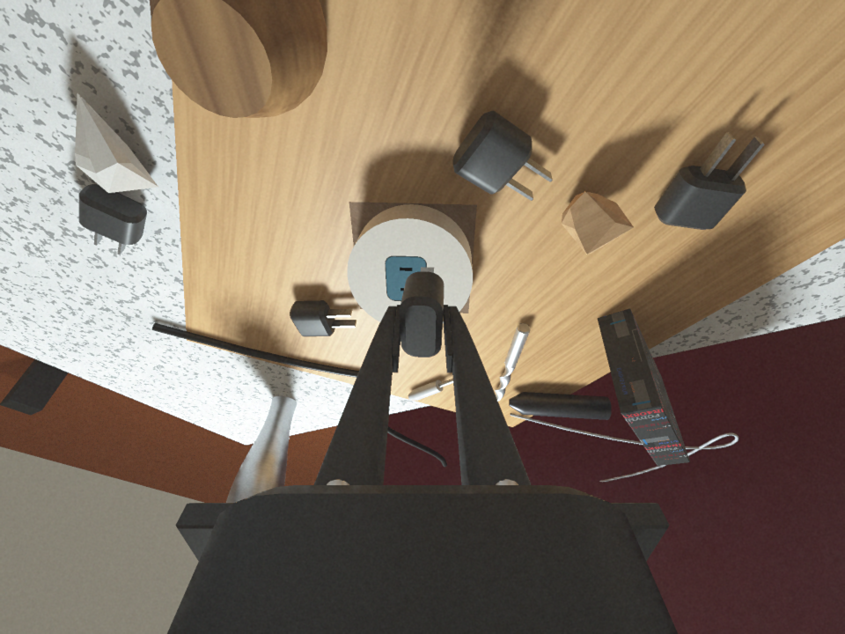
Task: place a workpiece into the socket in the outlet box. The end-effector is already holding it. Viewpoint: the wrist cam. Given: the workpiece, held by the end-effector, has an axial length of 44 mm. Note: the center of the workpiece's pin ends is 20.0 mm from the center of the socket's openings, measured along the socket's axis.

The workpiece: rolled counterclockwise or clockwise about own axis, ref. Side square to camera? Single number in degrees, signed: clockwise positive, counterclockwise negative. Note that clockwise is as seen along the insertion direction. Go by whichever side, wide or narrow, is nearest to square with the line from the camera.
-6
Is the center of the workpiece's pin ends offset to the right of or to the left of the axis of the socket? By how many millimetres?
right, 10.9 mm
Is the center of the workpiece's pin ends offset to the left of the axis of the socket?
no
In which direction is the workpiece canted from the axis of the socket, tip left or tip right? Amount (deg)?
0°
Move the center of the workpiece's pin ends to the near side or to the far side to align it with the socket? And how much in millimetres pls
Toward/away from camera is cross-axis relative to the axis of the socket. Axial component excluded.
far side, 13.2 mm
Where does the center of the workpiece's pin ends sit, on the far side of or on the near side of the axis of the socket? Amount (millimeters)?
near side, 13.2 mm
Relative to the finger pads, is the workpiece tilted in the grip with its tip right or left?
right
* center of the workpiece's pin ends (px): [427, 279]
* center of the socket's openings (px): [406, 279]
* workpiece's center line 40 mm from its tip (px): [421, 326]
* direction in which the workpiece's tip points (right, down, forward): [0.07, -0.56, 0.83]
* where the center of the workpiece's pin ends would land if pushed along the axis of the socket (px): [429, 262]
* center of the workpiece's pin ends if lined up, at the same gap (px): [402, 298]
